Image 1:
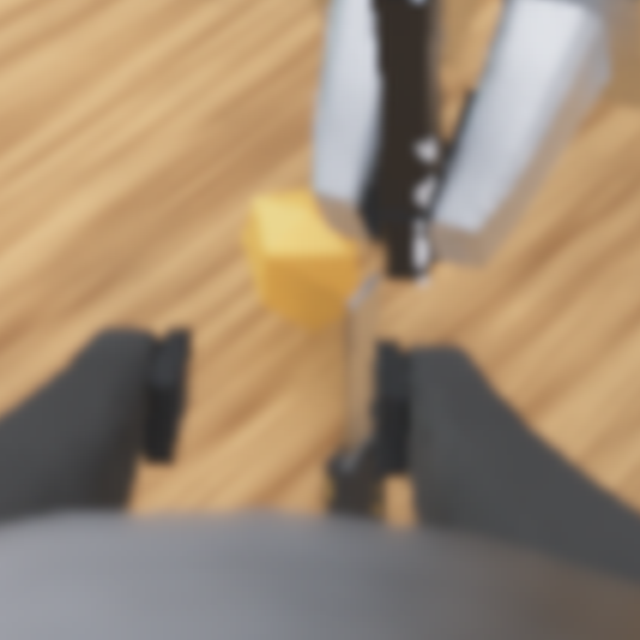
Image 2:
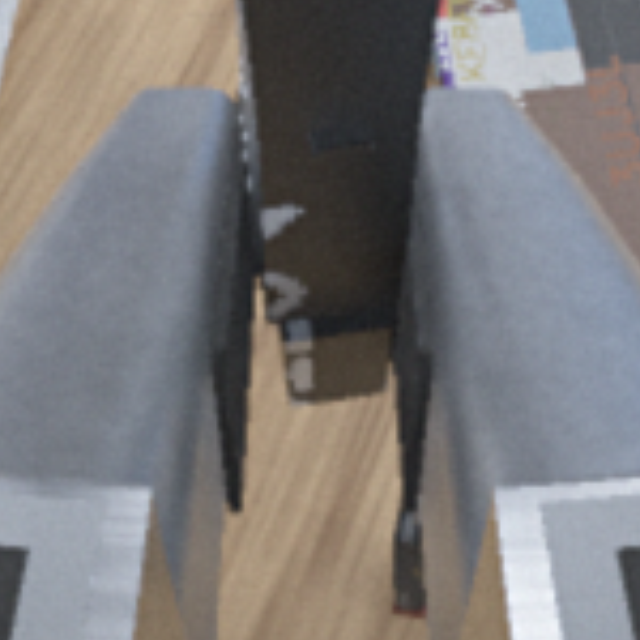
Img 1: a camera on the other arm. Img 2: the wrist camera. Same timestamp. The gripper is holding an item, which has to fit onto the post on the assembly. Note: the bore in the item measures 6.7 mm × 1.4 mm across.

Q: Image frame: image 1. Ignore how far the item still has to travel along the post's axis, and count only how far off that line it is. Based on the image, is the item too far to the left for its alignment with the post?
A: No
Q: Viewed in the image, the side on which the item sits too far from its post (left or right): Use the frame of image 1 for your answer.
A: Right
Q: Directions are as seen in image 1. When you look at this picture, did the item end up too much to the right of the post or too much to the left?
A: right
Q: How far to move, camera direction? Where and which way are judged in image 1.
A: 3 mm away from the camera.
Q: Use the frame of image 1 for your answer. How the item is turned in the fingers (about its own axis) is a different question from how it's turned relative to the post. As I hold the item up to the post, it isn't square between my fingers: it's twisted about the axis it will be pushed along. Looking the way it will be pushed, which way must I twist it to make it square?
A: Clockwise
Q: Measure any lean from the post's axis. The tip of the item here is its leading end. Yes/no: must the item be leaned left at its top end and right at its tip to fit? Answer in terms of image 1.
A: no
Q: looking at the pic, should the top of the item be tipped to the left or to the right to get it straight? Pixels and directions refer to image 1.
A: right
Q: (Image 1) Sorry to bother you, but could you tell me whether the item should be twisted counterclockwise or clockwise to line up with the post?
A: Clockwise
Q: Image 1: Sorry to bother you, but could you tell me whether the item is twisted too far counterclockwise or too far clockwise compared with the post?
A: Counterclockwise
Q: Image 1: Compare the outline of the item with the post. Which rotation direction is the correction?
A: Clockwise
